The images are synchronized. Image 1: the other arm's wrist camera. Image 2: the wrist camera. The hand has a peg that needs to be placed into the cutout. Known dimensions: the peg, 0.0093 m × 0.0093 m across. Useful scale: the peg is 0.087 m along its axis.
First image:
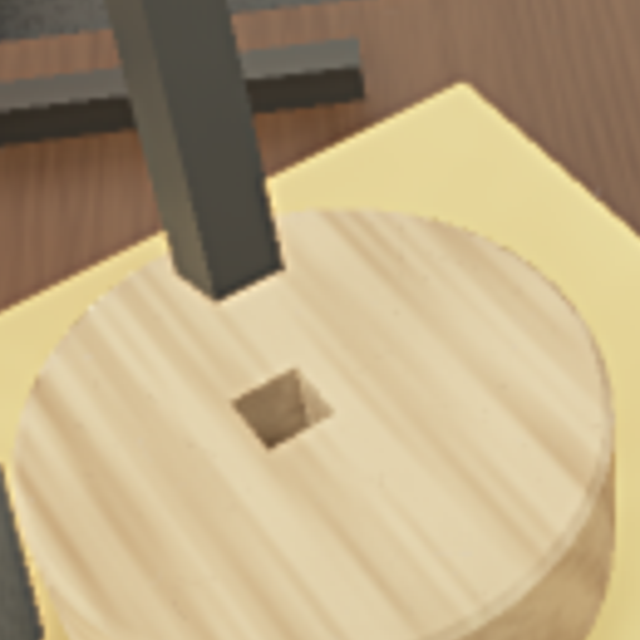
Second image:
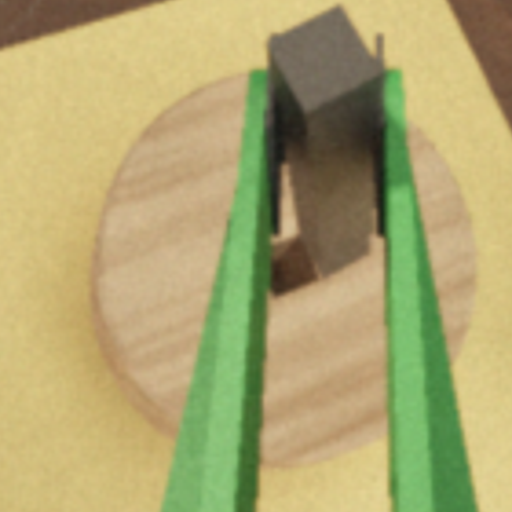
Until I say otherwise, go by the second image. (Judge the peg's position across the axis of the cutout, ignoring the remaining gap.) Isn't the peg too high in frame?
No
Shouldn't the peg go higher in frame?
Yes
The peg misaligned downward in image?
Yes
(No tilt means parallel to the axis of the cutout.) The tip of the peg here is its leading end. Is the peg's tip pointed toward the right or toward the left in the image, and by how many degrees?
Toward the right, 14°
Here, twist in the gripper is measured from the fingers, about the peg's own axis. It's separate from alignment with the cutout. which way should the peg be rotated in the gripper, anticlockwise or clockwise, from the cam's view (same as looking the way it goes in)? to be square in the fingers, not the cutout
clockwise
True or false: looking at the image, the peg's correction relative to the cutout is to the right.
False
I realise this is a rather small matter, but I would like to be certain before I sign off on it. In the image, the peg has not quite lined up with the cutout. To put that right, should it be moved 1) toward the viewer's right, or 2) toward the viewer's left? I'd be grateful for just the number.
2
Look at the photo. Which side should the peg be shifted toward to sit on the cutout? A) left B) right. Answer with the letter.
A
